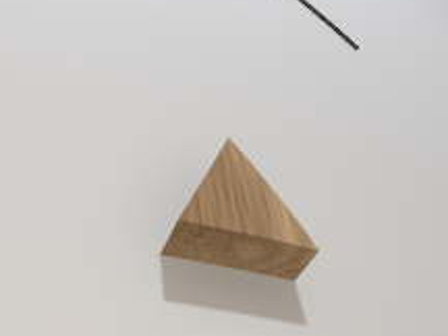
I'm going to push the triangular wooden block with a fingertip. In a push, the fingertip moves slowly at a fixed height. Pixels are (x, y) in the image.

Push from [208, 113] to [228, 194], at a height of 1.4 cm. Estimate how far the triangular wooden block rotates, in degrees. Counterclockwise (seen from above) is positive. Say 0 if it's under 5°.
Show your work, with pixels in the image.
In the image, it goes mostly down.
The center of mass is at [234, 216].
The push's line passes through the center of mass.
Pushing down, through the center of mass, slides it with almost no turn.
Answer: 0
